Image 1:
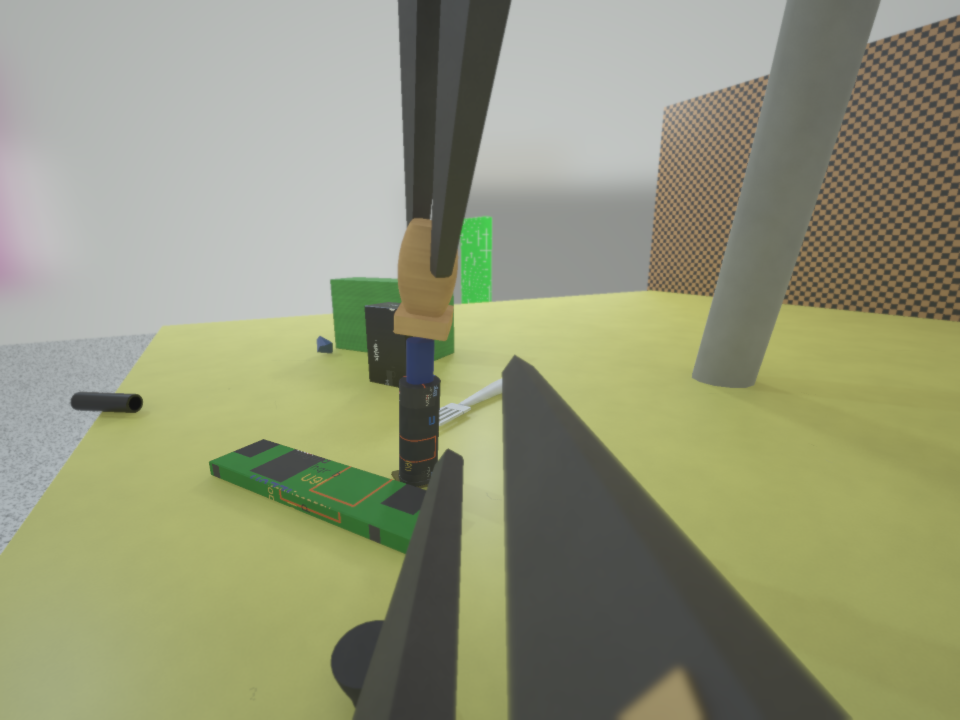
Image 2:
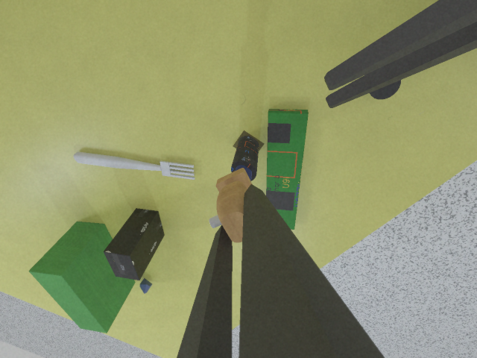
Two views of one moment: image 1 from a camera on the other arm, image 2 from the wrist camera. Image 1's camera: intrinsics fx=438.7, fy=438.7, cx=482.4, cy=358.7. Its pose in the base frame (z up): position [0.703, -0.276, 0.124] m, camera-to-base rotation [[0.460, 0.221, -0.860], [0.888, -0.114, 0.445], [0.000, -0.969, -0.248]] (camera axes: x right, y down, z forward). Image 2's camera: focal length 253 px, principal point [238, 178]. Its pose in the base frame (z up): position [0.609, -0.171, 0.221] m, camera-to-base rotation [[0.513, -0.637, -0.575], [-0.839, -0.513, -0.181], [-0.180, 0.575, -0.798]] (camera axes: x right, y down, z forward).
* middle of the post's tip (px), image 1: [420, 339]
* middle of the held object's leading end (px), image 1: [423, 327]
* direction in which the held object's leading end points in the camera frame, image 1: [-0.13, 0.85, 0.50]
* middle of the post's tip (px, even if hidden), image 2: [241, 185]
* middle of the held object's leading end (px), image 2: [238, 188]
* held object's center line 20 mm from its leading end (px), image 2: [237, 201]
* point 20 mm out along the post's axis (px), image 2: [238, 200]
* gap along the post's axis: 5.7 mm
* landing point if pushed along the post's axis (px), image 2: [238, 184]
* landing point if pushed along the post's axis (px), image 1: [423, 339]
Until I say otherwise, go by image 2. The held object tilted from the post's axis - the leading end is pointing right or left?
left
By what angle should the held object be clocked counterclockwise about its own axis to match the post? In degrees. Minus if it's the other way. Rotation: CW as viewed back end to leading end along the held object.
+31
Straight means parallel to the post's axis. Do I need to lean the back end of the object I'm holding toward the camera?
No.
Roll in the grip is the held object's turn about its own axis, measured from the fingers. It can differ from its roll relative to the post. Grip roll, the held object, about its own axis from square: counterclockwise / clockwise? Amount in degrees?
31° clockwise
